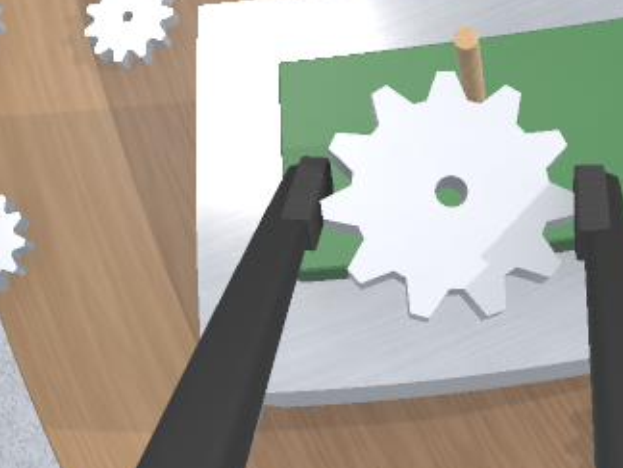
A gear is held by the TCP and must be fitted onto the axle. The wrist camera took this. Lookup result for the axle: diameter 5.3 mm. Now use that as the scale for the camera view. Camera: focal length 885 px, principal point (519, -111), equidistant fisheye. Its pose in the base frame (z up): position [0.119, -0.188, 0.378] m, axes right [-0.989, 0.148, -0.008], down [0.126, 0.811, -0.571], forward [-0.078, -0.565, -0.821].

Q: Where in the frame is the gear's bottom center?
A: (447, 202)
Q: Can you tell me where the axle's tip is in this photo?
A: (466, 37)
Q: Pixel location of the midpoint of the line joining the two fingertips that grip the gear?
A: (451, 178)
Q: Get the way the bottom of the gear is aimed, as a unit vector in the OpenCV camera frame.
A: [-0.15, 0.55, 0.82]
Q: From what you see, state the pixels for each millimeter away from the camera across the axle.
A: 4.3
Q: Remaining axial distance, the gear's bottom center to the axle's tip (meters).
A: 0.016 m
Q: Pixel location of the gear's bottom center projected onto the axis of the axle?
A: (460, 1)
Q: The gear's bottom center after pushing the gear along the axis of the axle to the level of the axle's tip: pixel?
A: (454, 223)
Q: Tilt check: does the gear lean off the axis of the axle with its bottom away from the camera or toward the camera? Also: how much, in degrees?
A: away, 3°
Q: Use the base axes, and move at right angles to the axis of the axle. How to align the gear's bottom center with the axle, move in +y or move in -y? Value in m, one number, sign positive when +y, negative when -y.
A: -0.039
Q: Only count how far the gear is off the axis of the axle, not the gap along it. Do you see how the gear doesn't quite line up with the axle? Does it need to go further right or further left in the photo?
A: It needs to go further right.
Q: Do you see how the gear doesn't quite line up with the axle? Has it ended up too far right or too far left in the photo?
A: It's ended up too far left.
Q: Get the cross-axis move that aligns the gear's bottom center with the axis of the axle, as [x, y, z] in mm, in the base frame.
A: [-7.1, -39.5, 0.0]
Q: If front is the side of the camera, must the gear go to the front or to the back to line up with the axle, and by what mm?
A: To the back, 39 mm.
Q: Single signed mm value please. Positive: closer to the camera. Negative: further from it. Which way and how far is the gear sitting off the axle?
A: 39
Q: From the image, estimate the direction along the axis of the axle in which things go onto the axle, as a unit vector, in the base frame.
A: [0.00, 0.00, -1.00]
